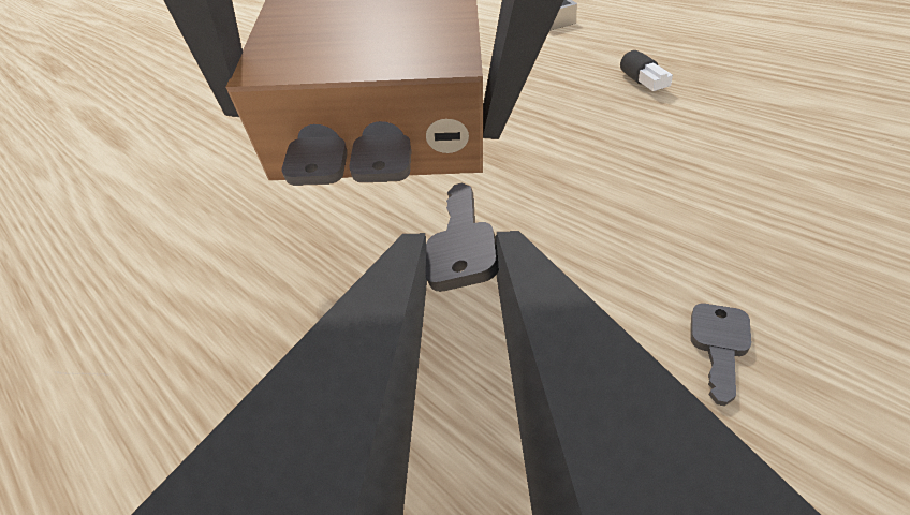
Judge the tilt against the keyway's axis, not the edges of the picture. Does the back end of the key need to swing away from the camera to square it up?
Yes
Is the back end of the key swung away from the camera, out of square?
No
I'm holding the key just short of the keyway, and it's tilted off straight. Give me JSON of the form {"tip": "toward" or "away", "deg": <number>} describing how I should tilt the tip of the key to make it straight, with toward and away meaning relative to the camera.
{"tip": "toward", "deg": 8}
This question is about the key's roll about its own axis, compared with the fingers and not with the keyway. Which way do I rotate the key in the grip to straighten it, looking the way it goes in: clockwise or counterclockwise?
clockwise
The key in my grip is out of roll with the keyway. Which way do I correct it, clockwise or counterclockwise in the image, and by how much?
Clockwise, by 15°.
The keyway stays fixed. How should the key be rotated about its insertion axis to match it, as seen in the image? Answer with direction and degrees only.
clockwise 15 degrees
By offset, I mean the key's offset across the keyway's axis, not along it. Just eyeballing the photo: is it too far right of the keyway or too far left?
It's too far right.
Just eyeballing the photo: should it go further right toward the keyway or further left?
It should go further left.
